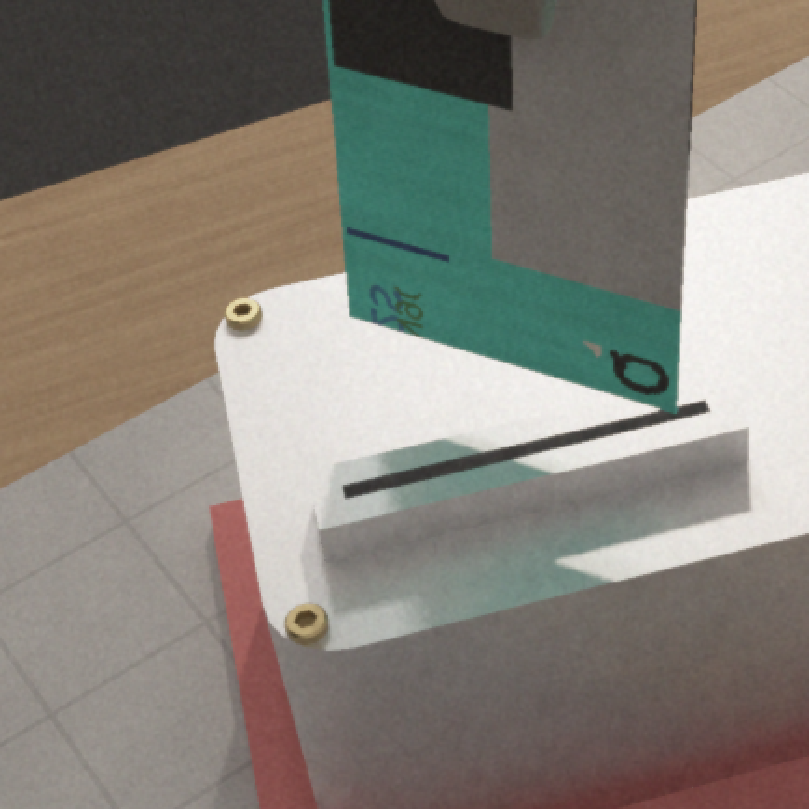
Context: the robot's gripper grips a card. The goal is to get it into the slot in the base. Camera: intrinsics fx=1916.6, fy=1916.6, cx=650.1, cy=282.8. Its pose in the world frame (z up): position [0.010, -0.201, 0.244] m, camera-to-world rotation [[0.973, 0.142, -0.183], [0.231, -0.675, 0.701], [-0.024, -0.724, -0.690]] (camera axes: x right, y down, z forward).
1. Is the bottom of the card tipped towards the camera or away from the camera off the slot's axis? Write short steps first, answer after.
If it were straight, the card would be seen about 44° from end-on
It's seen about 51° from end-on
Its upper end leans 51 - 44 = 7° away from the camera, so its bottom points towards the camera
So: Towards
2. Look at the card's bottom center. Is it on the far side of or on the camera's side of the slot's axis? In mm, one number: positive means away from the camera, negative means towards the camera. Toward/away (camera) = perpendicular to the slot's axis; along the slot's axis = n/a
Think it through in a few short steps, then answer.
Bottom at [508, 363], slot at [529, 448]
Gap along the axis ≈ 8.5 mm
Pushed straight in, it lands at [512, 402]
Its miss has a component of 47.5 px away from the camera
Scale that way ≈ 4.92 px/mm
Offset = 47.5 / 4.92 = 9.7 mm
So: 9.7
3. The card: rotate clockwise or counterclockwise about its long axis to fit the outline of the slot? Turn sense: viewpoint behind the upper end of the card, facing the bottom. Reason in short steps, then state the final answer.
Across its bottom, its midline runs from [358, 318] to [667, 410]
Matched to the slot, that would run from [337, 391] to [673, 336]
So it's rolled about 40° clockwise
So: Counterclockwise
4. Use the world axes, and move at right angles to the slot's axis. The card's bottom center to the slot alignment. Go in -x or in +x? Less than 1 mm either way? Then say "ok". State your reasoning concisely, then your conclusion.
Move right ≈ 1.7 mm, along [0.94, 0.35, 0.00]
Move away from the camera ≈ -9.6 mm, along [-0.35, 0.94, 0.00]
x: 1.7 × 0.94 + -9.6 × -0.35 = 5.0 mm
So: +x
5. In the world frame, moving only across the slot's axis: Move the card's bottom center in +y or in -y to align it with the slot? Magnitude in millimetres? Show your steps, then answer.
Move right ≈ 1.7 mm, along [0.94, 0.35, 0.00]
Move away from the camera ≈ -9.6 mm, along [-0.35, 0.94, 0.00]
y: 1.7 × 0.35 + -9.6 × 0.94 = -8.4 mm
So: -y, 8.4 mm
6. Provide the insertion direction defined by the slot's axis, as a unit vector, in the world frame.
[0.00, 0.00, -1.00]
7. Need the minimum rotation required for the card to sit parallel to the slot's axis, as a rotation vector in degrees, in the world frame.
[8, -1, 0]
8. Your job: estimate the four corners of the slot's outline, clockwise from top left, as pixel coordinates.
[341, 485], [706, 399], [711, 412], [344, 499]
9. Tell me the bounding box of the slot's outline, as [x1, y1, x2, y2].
[341, 399, 711, 499]
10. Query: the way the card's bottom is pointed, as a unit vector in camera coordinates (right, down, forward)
[-0.03, 0.80, 0.59]
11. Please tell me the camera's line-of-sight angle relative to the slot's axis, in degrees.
42°
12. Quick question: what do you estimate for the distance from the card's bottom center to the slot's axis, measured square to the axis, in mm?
9.8 mm
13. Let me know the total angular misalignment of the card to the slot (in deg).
8°
